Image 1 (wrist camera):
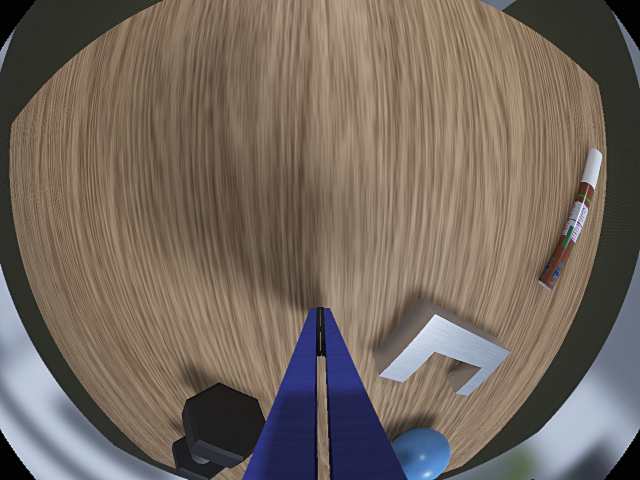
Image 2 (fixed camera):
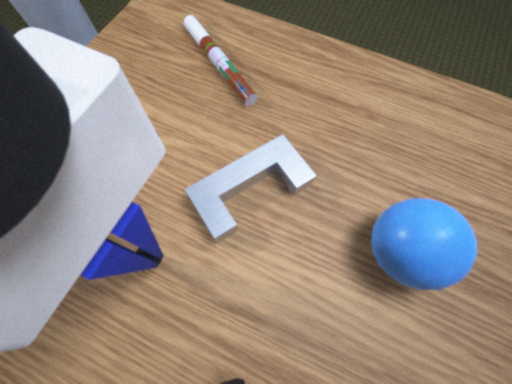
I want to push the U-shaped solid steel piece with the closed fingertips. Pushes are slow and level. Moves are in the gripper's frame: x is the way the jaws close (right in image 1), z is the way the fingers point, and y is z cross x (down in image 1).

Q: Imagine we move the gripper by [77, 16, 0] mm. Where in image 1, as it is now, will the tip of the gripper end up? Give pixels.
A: [439, 326]

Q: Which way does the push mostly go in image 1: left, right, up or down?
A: right

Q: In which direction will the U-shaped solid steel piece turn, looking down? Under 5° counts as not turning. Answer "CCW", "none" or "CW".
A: CW

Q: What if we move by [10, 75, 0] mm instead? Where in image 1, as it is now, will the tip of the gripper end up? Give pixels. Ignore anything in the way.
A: [334, 394]
